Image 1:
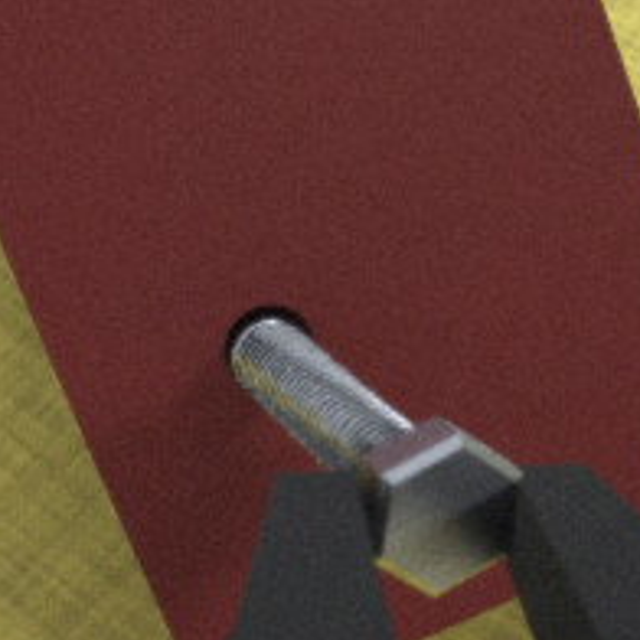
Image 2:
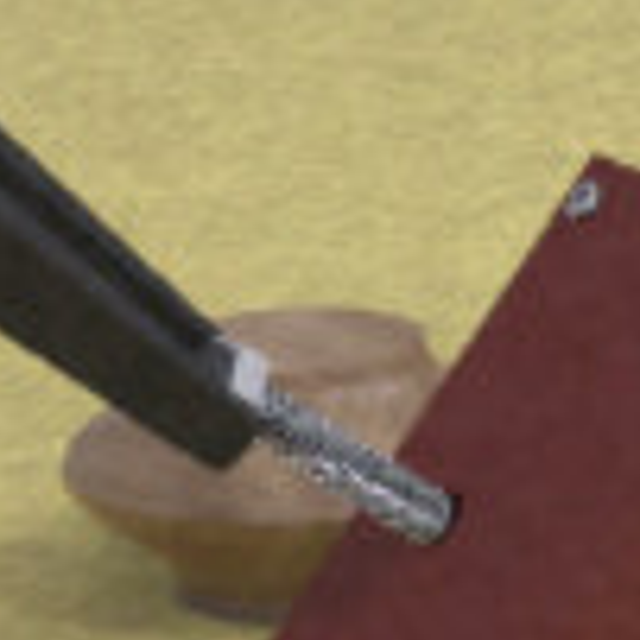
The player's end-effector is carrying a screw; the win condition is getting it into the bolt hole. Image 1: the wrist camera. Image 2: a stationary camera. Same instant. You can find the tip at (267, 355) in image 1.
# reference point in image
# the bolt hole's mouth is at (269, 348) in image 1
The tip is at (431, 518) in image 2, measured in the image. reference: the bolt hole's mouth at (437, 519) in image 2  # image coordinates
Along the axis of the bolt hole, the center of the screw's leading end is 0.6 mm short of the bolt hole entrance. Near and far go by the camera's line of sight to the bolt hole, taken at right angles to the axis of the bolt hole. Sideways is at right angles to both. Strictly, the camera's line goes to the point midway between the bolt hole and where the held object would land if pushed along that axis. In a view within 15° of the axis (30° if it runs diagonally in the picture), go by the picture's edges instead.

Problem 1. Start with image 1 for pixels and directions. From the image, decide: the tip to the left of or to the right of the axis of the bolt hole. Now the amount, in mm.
0.4 mm left
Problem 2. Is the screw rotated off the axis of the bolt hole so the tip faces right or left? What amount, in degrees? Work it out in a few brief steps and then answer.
Tip at (267, 355)
30 mm back along its center line: (422, 494)
If it were straight, that would be at (352, 498)
The difference has a component of 61.8 px right
At about 16.36 px/mm, that's 61.8 / 16.36 = 3.8 mm
Its back end leans asin(3.8 / 30) = 7° that way, so its tip points left
=> 7° left
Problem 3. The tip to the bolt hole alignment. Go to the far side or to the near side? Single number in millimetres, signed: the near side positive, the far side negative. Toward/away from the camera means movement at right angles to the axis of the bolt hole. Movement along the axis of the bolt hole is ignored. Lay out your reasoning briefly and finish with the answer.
Image 1: tip at (267, 355), bolt hole at (269, 348)
Image 2: tip at (431, 518), bolt hole at (437, 519)
Let g be the gap along the axis, d the offset away from image 1's camera, and s the offset to the right in image 1
s ≈ -0.4 mm
In image 1 it looks 0.4 mm out along the axis: 0.34 g + 0.94 d = 0.4
In image 2 it looks 0.7 mm out along the axis: 0.86 g - 0.11 d - 0.49 s = 0.7
Solving: g = 0.6 mm, d = 0.2 mm
=> 0.2
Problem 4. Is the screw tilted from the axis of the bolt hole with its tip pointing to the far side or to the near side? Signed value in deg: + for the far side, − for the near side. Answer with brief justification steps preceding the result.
Tip at (267, 355)
30 mm back along its center line: (422, 494)
If it were straight, that would be at (352, 498)
The difference has a component of 34.6 px to the far side
At about 14.46 px/mm, that's 34.6 / 14.46 = 2.4 mm
Its back end leans asin(2.4 / 30) = 5° that way, so its tip points to the near side
=> -5
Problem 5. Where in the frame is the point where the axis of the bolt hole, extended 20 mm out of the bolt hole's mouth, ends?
(322, 435)
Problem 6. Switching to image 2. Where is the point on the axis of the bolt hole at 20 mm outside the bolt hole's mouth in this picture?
(302, 423)
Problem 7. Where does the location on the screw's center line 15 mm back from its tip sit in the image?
(335, 458)
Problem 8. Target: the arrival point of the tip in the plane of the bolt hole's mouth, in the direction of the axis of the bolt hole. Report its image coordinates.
(434, 520)
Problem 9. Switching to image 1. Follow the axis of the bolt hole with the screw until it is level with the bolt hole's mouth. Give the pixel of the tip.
(266, 353)
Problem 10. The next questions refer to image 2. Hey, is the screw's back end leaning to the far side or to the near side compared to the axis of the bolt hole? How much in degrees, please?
8° to the near side
